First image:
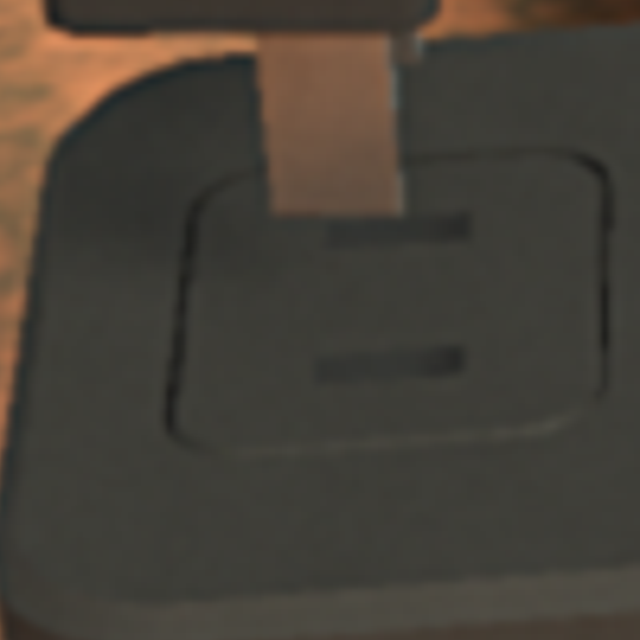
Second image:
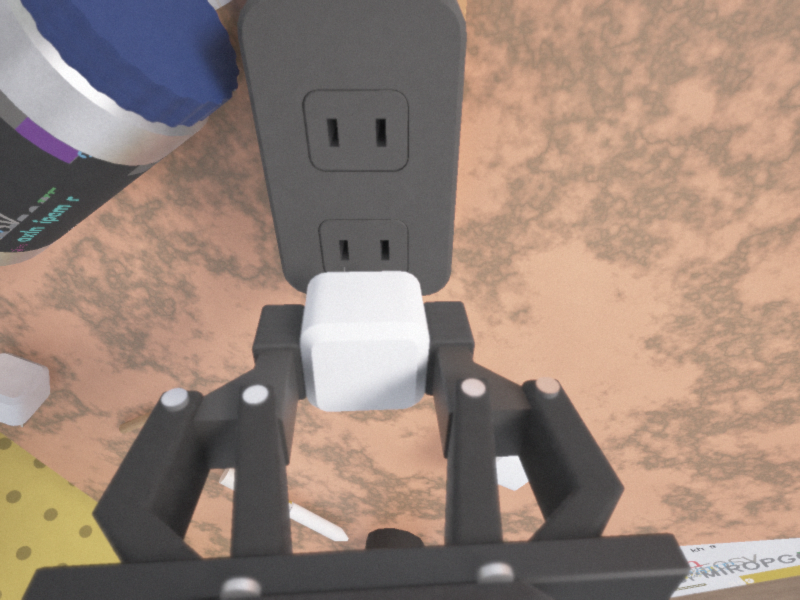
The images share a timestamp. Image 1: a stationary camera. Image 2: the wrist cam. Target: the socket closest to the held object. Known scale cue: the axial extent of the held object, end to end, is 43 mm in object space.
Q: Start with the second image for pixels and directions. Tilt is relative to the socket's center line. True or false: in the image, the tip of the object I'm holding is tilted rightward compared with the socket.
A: False
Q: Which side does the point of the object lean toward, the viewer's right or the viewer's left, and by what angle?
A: The viewer's left, 5°
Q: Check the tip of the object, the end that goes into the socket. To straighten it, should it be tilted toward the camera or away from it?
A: Toward the camera
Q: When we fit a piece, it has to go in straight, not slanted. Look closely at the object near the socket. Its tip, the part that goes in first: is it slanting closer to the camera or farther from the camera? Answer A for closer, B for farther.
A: B
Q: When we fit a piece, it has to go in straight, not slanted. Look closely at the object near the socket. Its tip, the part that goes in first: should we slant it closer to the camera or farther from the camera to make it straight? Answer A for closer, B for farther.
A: A
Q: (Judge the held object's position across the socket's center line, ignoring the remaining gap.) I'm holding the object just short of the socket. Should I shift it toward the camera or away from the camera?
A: I should shift it toward the camera.
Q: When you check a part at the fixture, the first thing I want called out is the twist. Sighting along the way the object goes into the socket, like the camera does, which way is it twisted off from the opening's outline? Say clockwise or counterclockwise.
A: clockwise
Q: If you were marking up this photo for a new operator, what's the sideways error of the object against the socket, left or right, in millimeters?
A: Right, 1 mm
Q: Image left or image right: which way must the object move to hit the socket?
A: Image left
